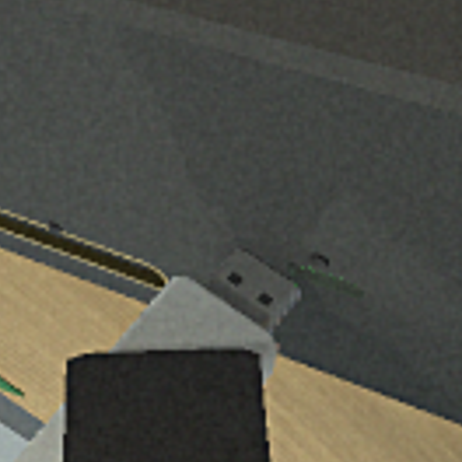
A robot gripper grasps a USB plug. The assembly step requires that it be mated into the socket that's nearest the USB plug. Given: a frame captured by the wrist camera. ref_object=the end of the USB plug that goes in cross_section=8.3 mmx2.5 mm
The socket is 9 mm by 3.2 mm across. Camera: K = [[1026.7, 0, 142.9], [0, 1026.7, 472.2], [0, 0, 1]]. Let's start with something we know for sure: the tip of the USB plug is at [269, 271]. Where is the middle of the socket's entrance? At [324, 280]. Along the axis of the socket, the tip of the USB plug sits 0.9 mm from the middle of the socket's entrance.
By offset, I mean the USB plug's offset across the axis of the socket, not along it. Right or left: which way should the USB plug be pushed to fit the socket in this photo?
It should be pushed to the right.

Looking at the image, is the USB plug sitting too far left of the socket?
Yes

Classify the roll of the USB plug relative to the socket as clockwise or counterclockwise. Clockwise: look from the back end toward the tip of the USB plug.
clockwise

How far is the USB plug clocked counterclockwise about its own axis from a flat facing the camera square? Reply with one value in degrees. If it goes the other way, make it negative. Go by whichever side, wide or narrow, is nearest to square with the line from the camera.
14.2

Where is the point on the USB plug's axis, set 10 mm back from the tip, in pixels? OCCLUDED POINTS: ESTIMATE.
[208, 344]

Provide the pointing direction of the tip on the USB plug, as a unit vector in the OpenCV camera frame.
[0.62, -0.75, 0.22]

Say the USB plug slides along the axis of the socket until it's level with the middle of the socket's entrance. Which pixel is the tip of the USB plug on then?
[273, 263]

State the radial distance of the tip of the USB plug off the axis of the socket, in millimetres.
5.7
